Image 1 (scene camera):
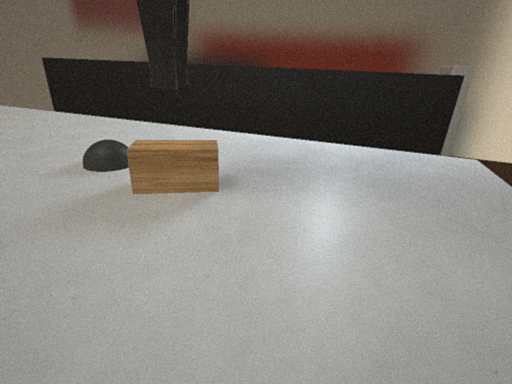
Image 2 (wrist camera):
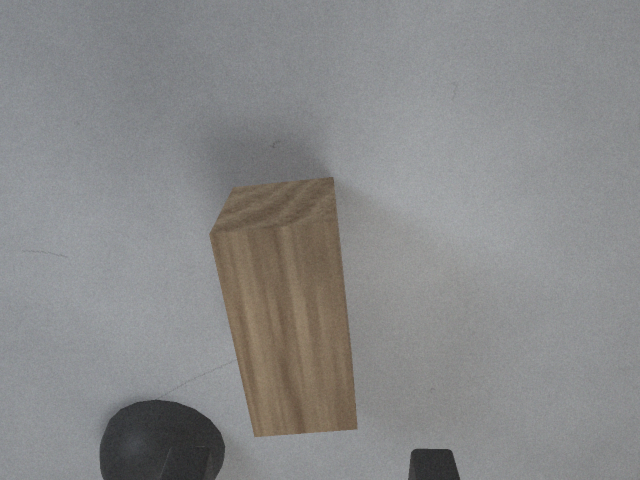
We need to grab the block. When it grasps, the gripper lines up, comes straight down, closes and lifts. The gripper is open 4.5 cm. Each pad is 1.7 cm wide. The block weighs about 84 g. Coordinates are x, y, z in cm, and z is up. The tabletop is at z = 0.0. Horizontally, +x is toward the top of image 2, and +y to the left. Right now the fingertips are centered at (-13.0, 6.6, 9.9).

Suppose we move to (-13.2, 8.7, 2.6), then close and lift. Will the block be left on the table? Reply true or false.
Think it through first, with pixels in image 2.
Open fingertips: (197, 309) and (319, 310)
Their height above the table: 2.6 cm
Way in: a finger hits the block at (320, 360).
Answer: true

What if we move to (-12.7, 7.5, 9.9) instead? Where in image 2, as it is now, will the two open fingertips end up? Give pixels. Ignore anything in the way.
(174, 465) and (368, 467)

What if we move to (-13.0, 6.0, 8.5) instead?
(249, 428) and (422, 430)

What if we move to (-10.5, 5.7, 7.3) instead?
(260, 323) and (434, 324)
